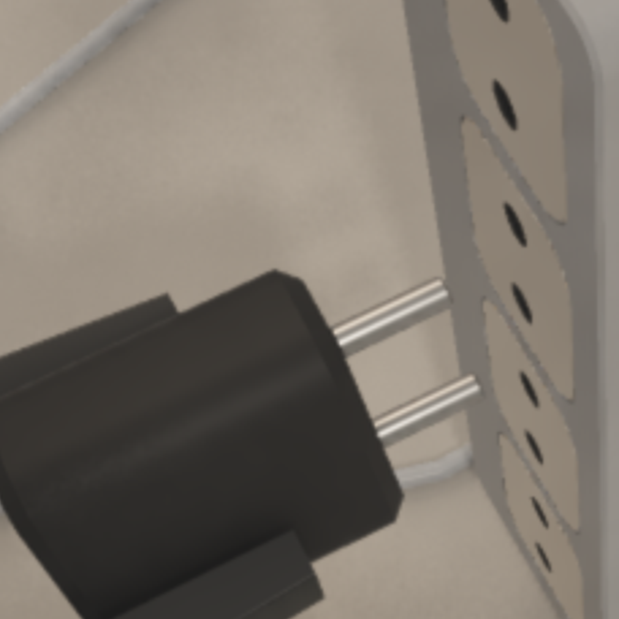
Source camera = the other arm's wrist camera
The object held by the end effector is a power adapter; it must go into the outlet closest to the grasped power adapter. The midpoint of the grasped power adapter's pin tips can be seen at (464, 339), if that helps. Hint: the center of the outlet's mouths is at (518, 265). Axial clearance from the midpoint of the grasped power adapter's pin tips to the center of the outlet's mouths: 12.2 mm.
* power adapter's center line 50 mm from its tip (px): (118, 505)
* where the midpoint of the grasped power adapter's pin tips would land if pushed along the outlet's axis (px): (545, 300)
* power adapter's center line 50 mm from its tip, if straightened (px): (115, 503)
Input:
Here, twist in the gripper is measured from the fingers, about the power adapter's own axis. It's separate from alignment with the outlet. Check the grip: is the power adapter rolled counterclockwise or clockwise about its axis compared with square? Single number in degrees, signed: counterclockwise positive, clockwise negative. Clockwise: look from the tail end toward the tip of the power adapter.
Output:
23
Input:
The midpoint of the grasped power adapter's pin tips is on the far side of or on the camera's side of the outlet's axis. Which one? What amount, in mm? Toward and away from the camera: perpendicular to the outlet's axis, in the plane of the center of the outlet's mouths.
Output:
camera's side, 6 mm
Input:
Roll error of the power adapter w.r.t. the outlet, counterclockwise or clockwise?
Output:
counterclockwise
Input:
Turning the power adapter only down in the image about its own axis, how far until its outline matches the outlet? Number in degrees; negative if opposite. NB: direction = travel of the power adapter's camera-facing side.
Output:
13
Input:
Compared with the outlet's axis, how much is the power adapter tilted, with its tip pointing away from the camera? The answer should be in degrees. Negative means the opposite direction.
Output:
-4
